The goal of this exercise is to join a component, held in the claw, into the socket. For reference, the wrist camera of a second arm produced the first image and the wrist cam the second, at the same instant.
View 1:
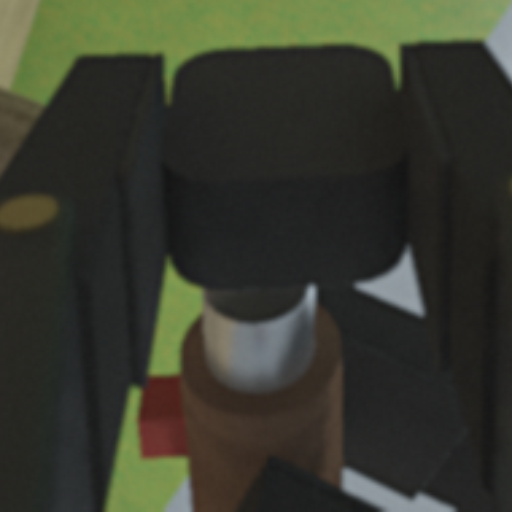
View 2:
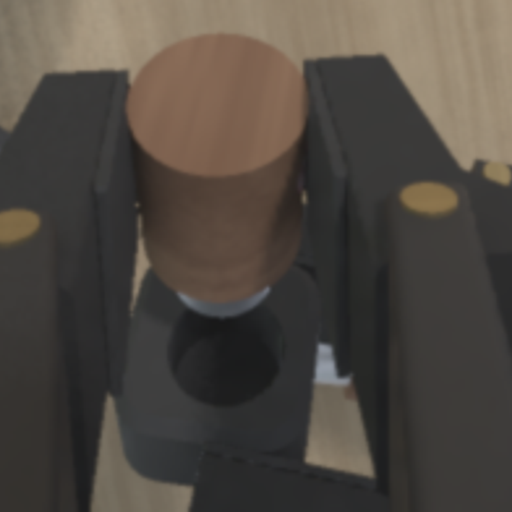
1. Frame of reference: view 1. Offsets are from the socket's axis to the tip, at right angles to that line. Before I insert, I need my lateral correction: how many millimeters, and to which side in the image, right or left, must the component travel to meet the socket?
5.5 mm, right
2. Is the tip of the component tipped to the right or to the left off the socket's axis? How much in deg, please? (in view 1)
0°
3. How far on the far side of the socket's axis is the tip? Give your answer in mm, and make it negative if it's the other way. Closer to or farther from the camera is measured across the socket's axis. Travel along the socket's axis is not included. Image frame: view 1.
1.3
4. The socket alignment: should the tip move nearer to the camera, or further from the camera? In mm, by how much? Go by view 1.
nearer, 1.3 mm
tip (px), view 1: (257, 283)
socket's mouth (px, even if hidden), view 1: (300, 223)
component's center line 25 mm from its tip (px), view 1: (264, 435)
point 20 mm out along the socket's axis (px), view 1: (303, 352)
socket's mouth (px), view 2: (226, 347)
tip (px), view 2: (223, 270)
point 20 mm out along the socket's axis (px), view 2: (222, 266)
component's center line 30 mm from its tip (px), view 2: (219, 129)
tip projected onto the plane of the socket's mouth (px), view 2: (225, 308)
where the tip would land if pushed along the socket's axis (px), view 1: (254, 219)
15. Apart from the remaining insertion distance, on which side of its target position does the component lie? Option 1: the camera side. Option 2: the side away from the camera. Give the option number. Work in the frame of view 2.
2
